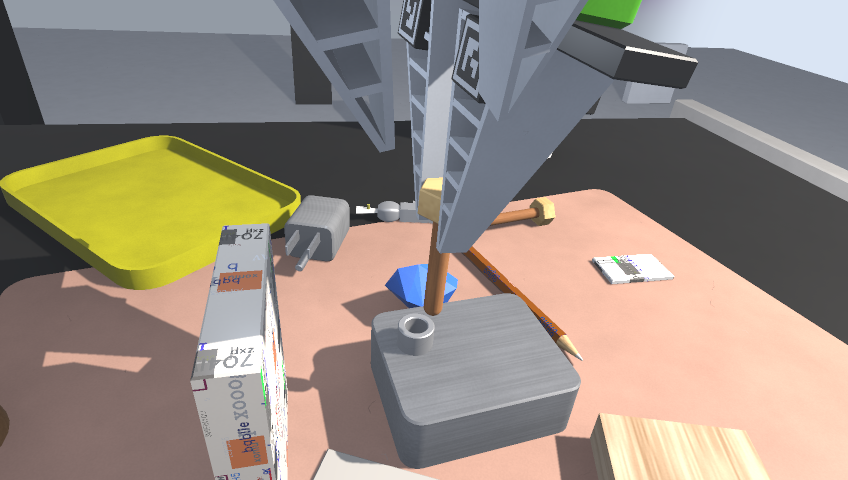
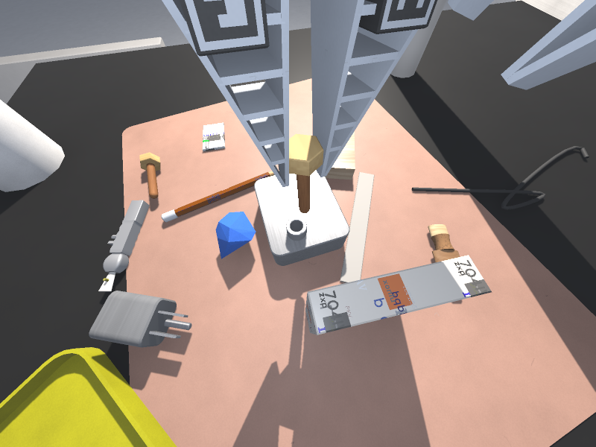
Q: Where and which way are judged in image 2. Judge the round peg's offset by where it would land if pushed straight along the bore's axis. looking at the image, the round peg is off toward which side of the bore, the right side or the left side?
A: the right side

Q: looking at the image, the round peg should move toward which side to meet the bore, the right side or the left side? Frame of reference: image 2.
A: the left side

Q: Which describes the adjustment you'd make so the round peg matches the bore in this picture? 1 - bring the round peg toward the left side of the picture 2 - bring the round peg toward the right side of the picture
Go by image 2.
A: 1

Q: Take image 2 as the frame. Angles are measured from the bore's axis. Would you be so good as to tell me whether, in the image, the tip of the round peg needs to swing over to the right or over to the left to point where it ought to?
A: It needs to swing 1.5° over to the left.

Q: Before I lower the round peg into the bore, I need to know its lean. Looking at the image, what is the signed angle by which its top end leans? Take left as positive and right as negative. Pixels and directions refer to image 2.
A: 1.5°

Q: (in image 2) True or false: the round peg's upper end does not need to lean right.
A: false

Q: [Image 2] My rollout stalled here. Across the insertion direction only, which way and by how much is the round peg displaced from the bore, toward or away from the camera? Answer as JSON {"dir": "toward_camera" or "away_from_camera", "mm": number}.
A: {"dir": "away_from_camera", "mm": 6}
